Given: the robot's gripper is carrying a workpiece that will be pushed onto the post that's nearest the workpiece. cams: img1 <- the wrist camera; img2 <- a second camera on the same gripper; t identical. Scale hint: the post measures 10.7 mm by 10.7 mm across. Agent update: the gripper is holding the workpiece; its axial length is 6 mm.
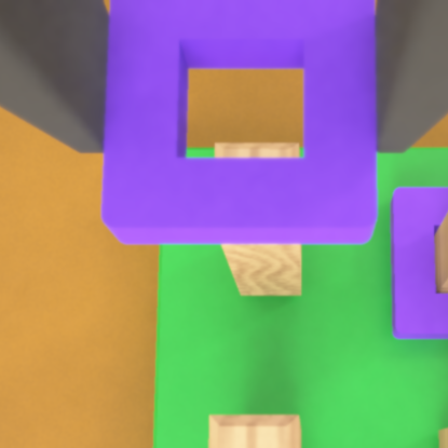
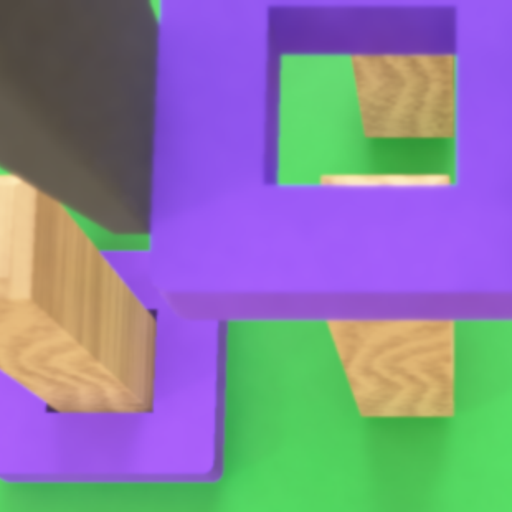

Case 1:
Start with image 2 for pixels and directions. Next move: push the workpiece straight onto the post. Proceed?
Yes. It's lined up and straight, so push it straight on.
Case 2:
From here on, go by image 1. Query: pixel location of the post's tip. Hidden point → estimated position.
(255, 179)
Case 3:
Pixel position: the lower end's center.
(245, 123)
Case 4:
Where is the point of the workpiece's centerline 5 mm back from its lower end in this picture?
(242, 103)
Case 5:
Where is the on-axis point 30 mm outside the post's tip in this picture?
(235, 64)
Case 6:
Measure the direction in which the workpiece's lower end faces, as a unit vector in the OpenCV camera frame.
[0.00, 0.16, 0.99]
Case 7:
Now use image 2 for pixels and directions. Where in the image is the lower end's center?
(368, 138)
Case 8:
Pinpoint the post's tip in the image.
(383, 230)
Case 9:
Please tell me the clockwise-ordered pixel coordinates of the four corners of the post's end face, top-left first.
(336, 184), (432, 184), (432, 277), (334, 277)
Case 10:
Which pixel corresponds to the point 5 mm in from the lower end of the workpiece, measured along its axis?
(362, 104)
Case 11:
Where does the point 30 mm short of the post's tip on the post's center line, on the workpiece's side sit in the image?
(352, 44)
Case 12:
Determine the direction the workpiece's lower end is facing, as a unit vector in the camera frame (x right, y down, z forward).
[0.00, 0.16, 0.99]
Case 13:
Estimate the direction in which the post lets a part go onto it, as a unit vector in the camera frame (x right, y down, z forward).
[0.00, 0.16, 0.99]
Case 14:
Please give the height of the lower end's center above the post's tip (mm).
17.3
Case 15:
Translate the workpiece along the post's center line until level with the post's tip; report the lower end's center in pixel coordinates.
(384, 230)
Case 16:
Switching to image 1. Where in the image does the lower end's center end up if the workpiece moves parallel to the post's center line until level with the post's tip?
(255, 179)
